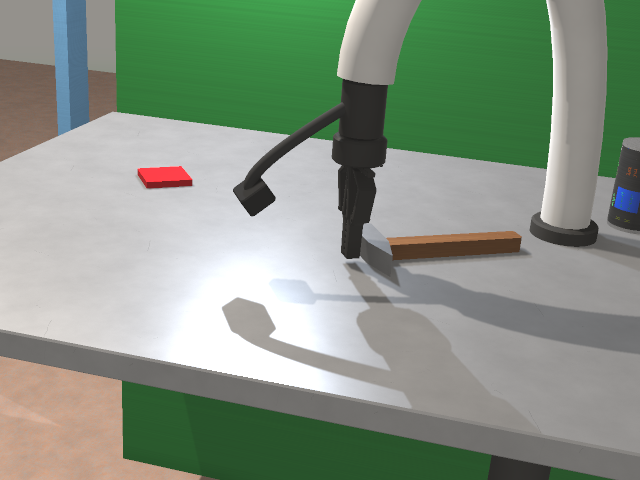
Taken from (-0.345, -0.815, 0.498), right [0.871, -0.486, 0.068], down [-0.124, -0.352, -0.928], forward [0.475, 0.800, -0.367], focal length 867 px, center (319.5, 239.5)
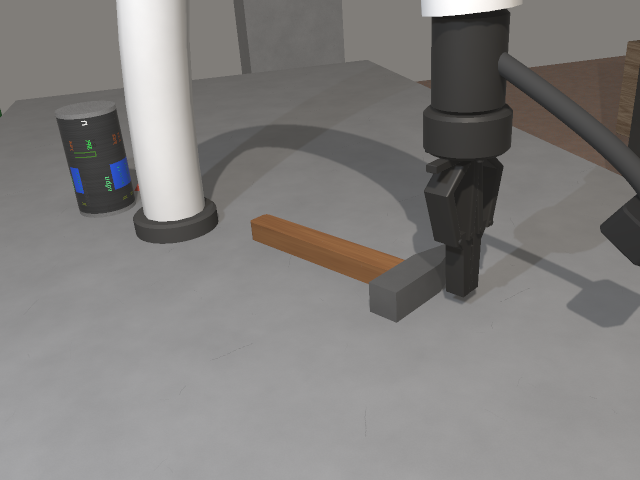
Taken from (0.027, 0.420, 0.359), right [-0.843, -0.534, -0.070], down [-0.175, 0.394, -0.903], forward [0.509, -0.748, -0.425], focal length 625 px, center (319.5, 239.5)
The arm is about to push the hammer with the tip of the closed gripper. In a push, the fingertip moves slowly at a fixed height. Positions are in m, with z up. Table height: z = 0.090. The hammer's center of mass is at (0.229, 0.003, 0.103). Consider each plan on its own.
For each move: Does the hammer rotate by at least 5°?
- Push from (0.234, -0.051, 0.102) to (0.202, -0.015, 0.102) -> Yes.
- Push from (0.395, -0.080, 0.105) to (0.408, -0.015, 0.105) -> Yes.
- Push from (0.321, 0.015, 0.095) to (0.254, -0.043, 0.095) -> Yes.
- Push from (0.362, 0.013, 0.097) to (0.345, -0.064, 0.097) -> Yes.
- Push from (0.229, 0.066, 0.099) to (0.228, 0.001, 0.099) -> No.
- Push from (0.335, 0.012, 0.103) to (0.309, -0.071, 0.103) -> Yes.
